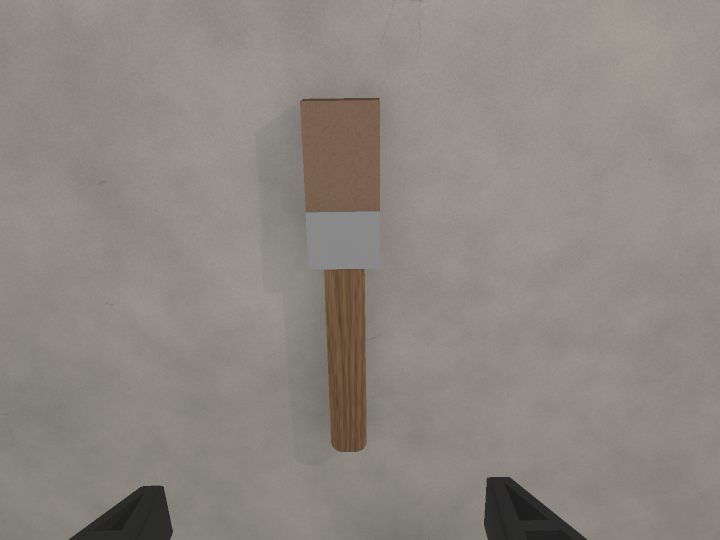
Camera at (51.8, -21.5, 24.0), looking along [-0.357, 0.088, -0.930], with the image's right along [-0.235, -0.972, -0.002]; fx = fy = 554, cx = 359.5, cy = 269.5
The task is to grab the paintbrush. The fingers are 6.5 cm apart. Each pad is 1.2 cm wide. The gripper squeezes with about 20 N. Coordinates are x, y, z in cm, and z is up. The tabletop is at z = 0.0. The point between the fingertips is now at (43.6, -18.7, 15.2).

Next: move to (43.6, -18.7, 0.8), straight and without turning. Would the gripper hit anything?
No
